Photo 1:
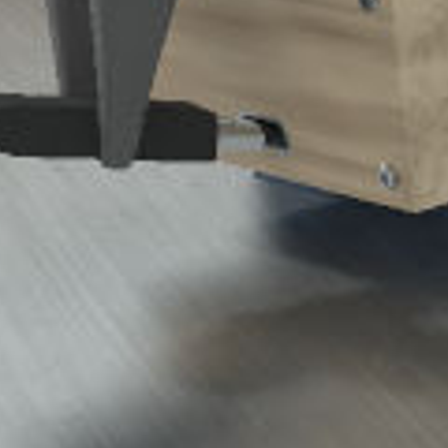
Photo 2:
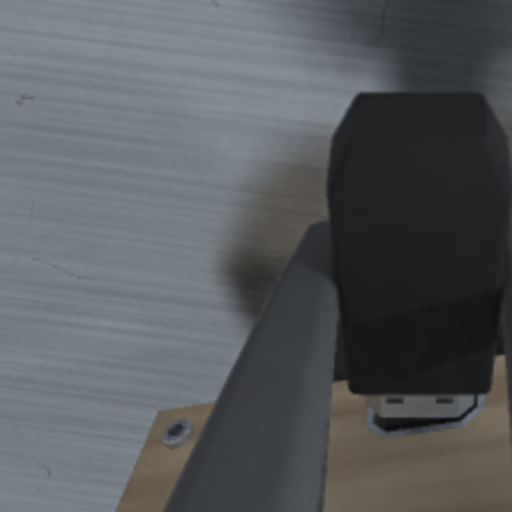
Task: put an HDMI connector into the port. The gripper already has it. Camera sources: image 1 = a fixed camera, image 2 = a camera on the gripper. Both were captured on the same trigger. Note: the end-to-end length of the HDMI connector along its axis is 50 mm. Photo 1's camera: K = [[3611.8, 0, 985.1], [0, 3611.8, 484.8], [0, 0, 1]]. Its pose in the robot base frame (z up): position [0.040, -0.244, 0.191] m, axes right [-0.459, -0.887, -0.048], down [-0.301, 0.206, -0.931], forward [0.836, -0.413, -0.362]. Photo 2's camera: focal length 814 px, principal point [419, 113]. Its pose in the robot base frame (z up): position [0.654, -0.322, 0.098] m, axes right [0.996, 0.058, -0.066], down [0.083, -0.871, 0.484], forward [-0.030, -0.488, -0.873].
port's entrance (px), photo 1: [261, 131]
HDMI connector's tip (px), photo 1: [252, 133]
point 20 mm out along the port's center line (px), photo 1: [168, 158]
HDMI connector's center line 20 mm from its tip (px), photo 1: [141, 129]
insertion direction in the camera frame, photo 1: [0.68, -0.30, 0.67]
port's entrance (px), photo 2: [424, 412]
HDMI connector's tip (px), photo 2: [419, 401]
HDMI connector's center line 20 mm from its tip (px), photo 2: [419, 311]
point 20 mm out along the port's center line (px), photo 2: [378, 298]
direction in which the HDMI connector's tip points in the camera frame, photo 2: [0.00, 0.75, 0.66]
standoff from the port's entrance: 2.1 mm
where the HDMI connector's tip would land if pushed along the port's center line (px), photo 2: [424, 413]
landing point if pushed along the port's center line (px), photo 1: [261, 131]
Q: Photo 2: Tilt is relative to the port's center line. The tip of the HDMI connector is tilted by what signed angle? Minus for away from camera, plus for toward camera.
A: -18.0°
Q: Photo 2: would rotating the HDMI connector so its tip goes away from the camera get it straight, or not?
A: no
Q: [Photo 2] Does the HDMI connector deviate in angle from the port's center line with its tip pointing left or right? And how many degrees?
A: 11.1° left
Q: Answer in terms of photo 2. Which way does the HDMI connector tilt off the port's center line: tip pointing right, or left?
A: left
